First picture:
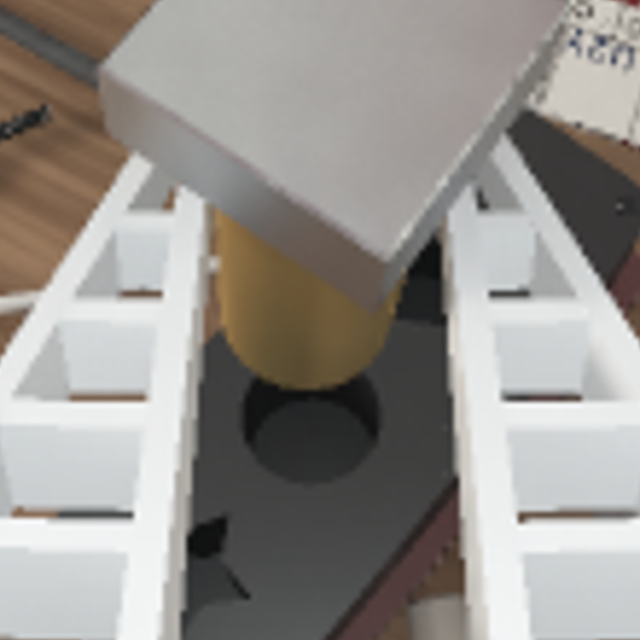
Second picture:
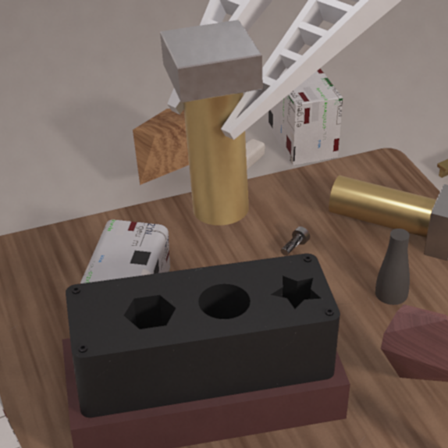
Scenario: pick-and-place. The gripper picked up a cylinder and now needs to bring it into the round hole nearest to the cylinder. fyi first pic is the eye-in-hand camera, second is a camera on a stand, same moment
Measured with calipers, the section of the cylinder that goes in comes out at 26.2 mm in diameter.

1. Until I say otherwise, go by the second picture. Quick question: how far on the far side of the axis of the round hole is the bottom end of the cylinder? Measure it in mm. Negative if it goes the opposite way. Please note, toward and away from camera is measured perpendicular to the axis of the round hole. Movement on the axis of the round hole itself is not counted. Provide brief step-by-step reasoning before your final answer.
The second picture: lower end at [221, 208], round hole at [224, 301]
The first picture: lower end at [306, 306], round hole at [310, 416]
Let g be the gap along the axis, d the offset away from the second picture's camera, and s the offset to the right in the second picture
s ≈ -1.4 mm
In the second picture it looks 43.5 mm out along the axis: 0.73 g + 0.68 d = 43.5
In the first picture it looks 16.7 mm out along the axis: 0.24 g - 0.76 d - 0.6 s = 16.7
Solving: g = 61.1 mm, d = -1.6 mm
Answer: -1.6
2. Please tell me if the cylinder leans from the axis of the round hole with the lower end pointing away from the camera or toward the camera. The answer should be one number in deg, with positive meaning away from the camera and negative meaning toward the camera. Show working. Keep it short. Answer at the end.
If it were straight, the cylinder would be seen about 53° from end-on
It's seen about 54° from end-on
Its tail end leans 54 - 53 = 1° away from the camera, so its lower end points toward the camera
Answer: -1
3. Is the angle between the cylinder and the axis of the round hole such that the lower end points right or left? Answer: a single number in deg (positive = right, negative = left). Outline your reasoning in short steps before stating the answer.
Lower end at [221, 208]
50 mm back along its center line: [214, 116]
If it were straight, that would be at [220, 117]
The difference has a component of 5.6 px left
At about 2.29 px/mm, that's 5.6 / 2.29 = 2.4 mm
Its tail end leans asin(2.4 / 50) = 3° that way, so its lower end points right
Answer: +3
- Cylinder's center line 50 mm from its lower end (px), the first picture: [322, 175]
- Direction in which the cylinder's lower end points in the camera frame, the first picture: [-0.03, 0.44, 0.90]
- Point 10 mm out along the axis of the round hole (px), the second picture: [224, 286]
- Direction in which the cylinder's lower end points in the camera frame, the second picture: [0.02, 0.79, 0.61]
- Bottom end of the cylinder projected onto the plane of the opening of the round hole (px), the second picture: [221, 303]
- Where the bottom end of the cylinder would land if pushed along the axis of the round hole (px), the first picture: [309, 404]
